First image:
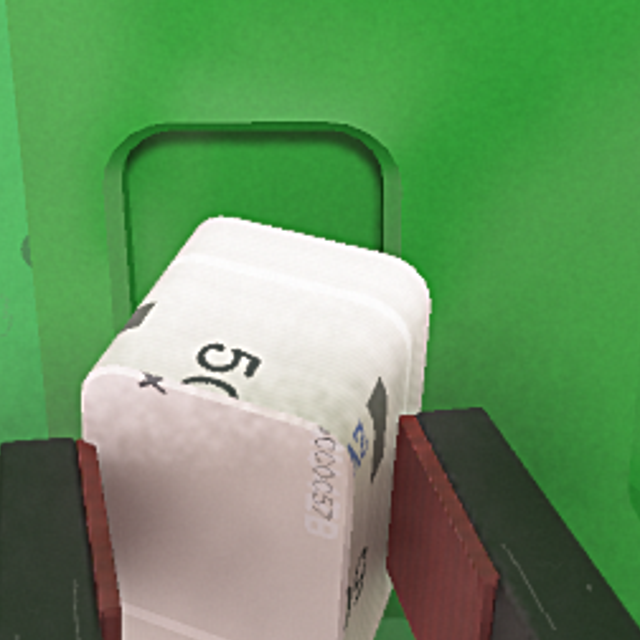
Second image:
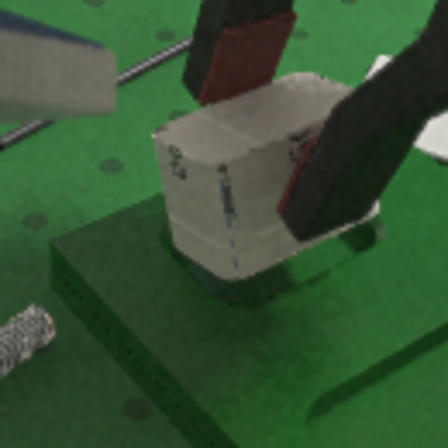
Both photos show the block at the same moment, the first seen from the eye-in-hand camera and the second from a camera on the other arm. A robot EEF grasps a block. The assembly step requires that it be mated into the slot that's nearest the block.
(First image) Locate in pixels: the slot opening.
[254, 313]
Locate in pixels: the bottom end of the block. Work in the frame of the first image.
[302, 393]
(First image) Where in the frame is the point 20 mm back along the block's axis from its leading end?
[228, 535]
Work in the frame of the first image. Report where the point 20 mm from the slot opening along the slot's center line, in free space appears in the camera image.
[247, 440]
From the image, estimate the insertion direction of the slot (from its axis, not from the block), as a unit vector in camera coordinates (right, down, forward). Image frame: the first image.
[0.12, -0.37, 0.92]
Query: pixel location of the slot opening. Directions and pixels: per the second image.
[274, 232]
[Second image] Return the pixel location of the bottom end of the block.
[277, 227]
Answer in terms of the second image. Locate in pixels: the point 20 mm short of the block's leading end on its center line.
[263, 135]
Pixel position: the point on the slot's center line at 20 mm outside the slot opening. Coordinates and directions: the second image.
[285, 156]
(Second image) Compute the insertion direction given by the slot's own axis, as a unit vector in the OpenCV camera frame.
[-0.05, 0.73, 0.68]
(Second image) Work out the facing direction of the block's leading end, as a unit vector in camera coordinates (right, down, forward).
[0.17, 0.86, 0.48]
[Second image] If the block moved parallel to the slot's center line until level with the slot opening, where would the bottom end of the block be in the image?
[273, 254]
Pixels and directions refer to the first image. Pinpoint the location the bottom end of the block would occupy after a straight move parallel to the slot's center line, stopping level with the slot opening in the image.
[302, 349]
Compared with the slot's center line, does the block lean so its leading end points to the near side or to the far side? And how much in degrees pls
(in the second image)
Near side, 12°
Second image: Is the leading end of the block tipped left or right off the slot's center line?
Right
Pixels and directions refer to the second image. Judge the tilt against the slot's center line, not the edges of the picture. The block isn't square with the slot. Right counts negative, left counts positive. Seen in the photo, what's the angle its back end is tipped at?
15°
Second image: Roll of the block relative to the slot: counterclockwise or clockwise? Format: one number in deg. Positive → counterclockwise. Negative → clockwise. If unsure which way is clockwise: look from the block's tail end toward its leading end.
-4
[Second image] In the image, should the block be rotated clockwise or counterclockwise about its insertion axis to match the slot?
counterclockwise
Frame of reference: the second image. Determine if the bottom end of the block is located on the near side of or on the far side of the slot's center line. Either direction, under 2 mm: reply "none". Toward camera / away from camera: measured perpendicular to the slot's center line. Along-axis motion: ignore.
Near side
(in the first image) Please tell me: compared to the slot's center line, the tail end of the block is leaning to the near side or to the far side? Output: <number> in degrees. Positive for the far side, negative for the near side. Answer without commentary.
+3
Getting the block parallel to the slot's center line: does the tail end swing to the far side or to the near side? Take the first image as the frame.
Near side
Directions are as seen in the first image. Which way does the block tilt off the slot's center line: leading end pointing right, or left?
Right
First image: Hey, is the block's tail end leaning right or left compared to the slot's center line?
Left
